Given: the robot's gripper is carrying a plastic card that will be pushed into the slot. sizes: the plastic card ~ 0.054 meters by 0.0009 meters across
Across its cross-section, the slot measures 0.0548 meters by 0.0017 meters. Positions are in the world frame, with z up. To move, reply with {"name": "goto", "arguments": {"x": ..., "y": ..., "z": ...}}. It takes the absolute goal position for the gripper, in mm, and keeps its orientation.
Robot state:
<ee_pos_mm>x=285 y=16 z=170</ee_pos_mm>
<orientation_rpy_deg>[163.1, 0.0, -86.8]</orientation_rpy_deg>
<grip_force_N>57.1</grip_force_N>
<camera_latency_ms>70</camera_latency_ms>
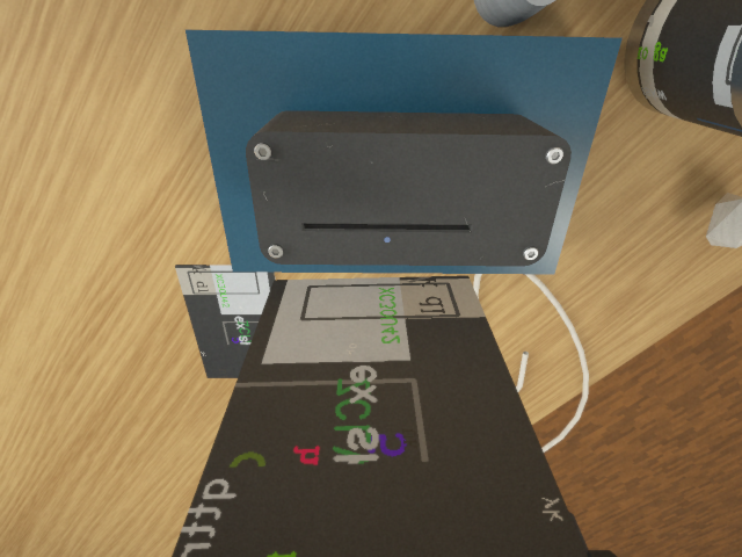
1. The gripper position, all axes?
x=285 y=16 z=170
